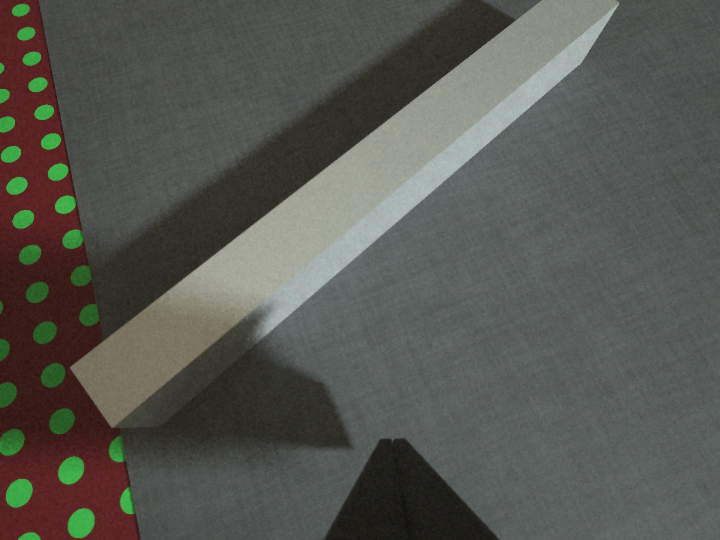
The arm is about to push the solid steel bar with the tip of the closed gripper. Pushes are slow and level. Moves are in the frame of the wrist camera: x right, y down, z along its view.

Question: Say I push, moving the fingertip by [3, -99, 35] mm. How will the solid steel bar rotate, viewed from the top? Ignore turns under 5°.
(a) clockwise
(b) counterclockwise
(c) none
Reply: c
